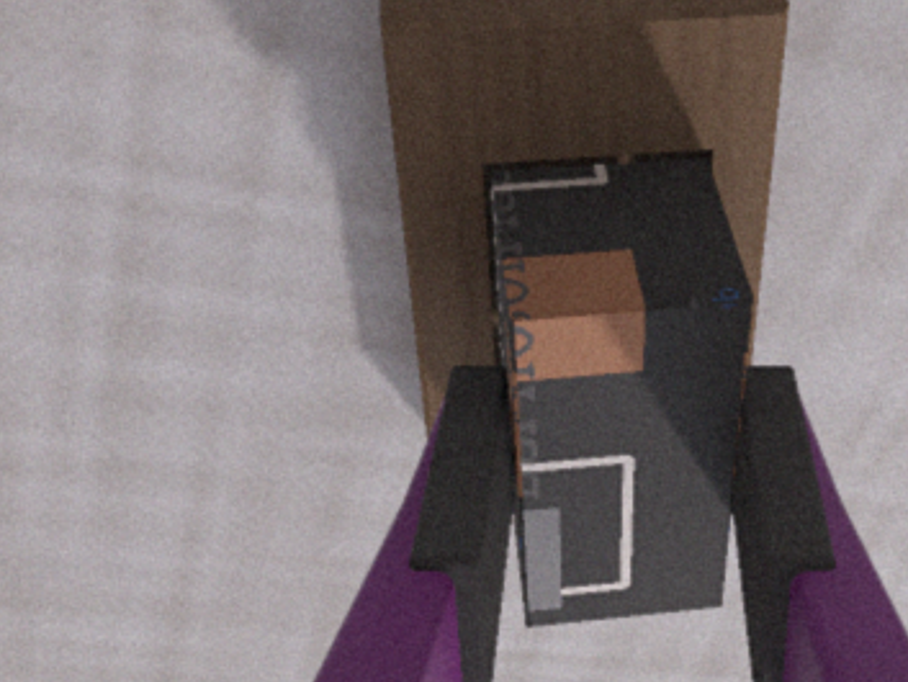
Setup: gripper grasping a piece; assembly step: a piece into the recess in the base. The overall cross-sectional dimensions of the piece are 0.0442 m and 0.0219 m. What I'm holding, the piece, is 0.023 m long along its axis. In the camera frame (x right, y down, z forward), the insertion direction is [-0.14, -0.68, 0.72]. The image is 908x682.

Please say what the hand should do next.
It's lined up and straight, so guide it straight in.
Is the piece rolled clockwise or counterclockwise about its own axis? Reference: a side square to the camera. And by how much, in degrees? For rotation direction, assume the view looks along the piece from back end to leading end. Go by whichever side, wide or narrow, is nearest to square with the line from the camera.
9° clockwise
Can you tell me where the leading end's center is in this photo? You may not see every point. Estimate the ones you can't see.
(598, 330)
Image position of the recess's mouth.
(598, 330)
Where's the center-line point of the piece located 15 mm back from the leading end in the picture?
(617, 424)
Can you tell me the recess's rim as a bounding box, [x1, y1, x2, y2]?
[482, 148, 713, 482]
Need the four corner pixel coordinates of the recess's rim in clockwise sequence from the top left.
(482, 163), (713, 148), (691, 464), (502, 482)
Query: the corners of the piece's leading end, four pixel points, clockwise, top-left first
(490, 170), (706, 155), (686, 460), (508, 477)
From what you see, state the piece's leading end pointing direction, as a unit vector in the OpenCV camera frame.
[-0.14, -0.68, 0.72]
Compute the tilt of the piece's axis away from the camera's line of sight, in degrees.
41
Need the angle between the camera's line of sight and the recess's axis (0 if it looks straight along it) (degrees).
41
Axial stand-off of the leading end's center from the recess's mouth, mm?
0.3 mm
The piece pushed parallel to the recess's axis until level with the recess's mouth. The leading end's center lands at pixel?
(598, 329)
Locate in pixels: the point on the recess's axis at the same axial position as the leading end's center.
(598, 332)
